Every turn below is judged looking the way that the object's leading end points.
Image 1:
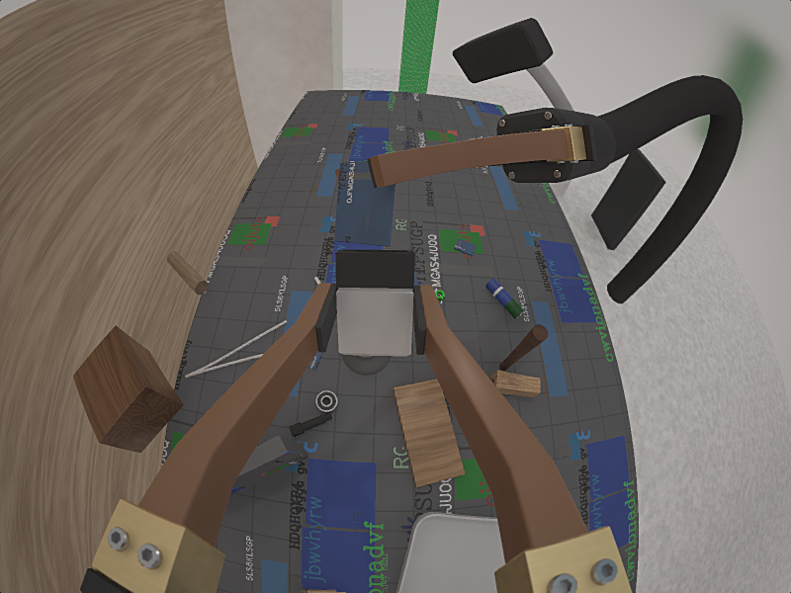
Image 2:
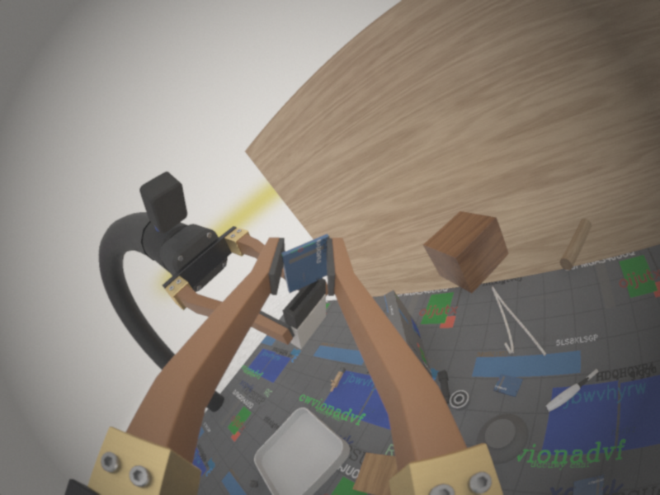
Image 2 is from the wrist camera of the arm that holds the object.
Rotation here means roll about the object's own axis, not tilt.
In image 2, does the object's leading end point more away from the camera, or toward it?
Away
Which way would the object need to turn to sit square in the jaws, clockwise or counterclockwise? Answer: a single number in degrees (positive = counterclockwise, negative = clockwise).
-30
